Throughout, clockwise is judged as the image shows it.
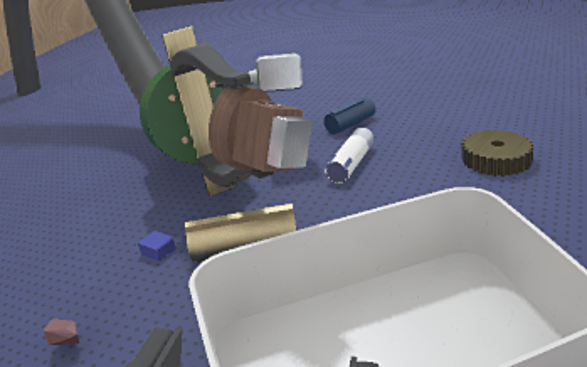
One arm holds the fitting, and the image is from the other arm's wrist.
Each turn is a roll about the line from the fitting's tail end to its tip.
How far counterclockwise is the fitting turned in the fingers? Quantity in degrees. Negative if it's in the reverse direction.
-20
